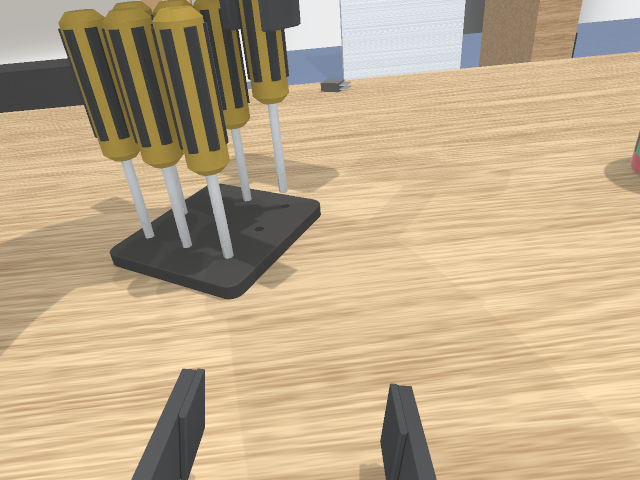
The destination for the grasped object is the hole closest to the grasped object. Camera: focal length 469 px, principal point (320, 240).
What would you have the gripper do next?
Turn the grasped object 10° anticlockwise, as seen from its back end. Then guide it straight in.
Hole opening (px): (285, 206)
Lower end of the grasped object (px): (283, 191)
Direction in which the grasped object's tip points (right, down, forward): [0.07, 0.85, 0.53]
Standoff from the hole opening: 8 mm
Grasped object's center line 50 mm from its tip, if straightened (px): (269, 85)
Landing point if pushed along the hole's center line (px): (285, 206)
